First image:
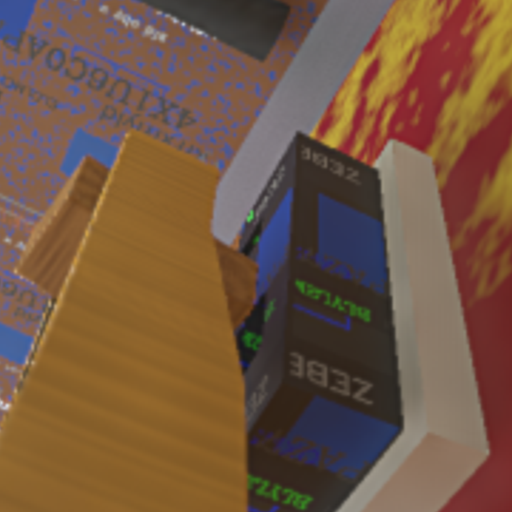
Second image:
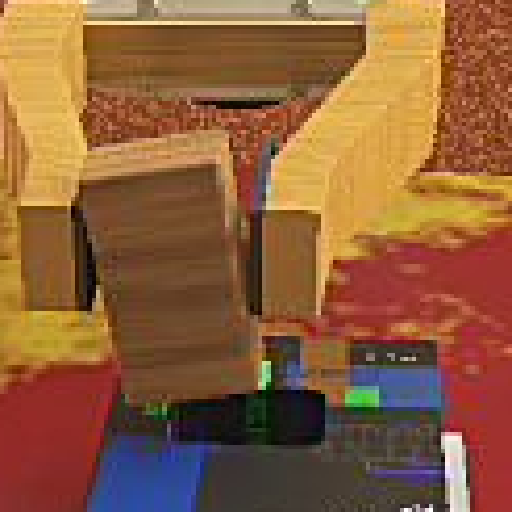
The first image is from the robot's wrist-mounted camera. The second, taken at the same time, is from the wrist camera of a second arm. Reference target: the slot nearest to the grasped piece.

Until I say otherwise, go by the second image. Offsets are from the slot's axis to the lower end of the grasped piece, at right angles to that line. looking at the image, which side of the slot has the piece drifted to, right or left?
left
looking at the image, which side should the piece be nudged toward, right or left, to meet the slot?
right
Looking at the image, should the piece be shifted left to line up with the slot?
No
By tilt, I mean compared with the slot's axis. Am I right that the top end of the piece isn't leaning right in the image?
Yes
